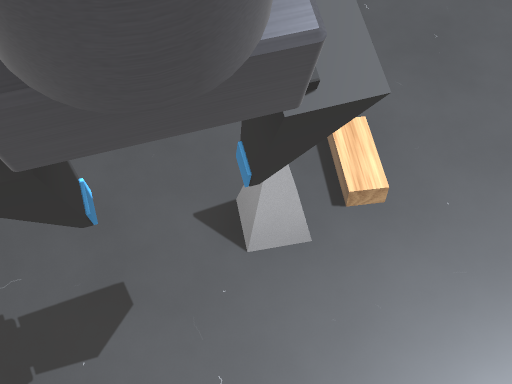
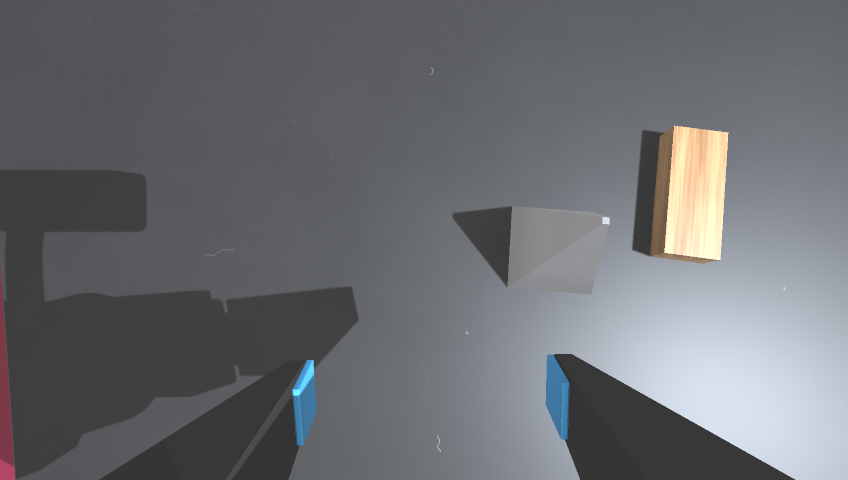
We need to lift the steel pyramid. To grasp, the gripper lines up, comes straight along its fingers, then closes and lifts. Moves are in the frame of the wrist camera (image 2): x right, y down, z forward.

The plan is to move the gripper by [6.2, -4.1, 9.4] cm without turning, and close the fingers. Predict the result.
It's held firmly, and lifts cleanly.
